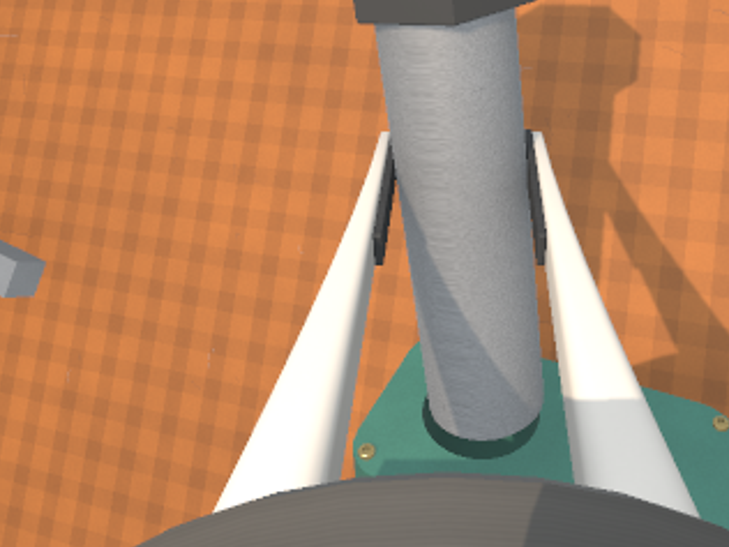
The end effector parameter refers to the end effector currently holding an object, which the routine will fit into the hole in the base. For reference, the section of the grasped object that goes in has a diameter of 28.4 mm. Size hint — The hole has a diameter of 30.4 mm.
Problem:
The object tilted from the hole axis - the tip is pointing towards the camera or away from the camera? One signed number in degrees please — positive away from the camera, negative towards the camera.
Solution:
-5
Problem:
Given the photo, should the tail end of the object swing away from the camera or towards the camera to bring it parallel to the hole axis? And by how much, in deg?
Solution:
5° towards
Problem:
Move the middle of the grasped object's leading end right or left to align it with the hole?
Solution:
left
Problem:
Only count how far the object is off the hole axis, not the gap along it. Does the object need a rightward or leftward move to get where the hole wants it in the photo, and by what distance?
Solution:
Leftward, 1 mm
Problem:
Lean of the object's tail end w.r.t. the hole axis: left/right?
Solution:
left
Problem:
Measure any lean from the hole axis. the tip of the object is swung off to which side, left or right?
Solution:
right
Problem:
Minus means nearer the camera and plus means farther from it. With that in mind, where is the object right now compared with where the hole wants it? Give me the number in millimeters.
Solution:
-5 mm
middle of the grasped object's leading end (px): [486, 397]
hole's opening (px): [481, 410]
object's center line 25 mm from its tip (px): [477, 313]
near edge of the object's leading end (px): [485, 440]
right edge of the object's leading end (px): [543, 393]
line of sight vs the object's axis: 48°
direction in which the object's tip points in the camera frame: [0.09, 0.92, 0.39]
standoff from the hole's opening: 10 mm
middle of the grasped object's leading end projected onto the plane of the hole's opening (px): [486, 424]
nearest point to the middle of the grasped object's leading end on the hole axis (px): [481, 382]
